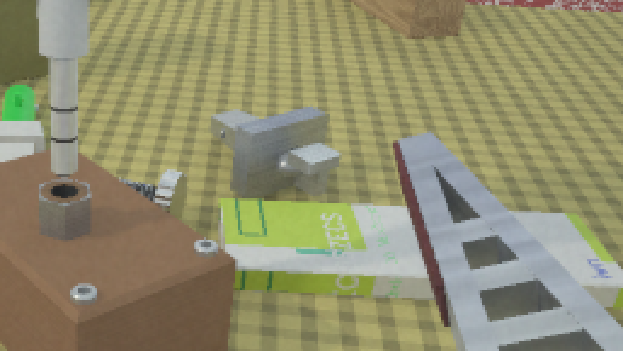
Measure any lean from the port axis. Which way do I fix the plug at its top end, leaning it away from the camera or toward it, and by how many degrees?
Toward the camera, 5°
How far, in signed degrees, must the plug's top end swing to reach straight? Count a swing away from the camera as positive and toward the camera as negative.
-5°
